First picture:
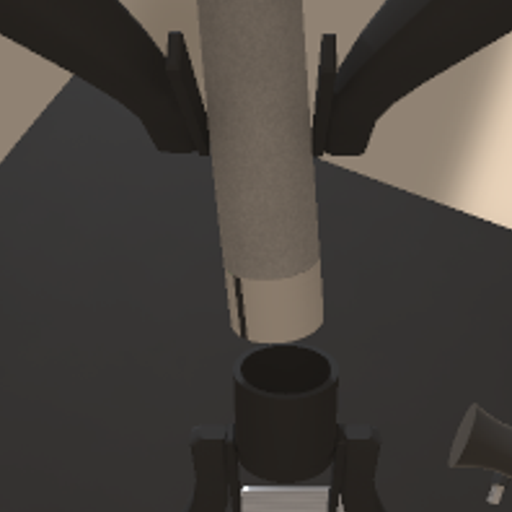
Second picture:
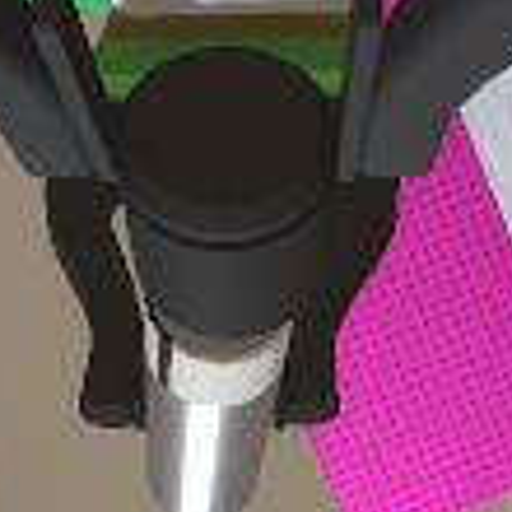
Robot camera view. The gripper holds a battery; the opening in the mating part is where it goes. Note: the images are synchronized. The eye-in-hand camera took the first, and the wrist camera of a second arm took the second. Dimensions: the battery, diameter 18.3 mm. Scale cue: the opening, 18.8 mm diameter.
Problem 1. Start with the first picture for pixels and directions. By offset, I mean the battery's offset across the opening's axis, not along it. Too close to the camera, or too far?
Too close.
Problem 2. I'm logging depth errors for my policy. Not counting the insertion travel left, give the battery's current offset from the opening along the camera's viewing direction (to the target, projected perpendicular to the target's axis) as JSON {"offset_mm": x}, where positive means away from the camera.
{"offset_mm": -0.9}
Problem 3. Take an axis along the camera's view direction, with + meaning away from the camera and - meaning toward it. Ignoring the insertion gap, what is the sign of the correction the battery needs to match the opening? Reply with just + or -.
+
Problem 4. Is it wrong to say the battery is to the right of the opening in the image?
Yes
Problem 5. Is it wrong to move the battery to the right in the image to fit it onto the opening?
No
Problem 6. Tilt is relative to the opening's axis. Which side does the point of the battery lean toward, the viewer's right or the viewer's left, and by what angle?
The viewer's right, 5°
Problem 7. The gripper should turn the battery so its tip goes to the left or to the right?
So the tip goes to the left.
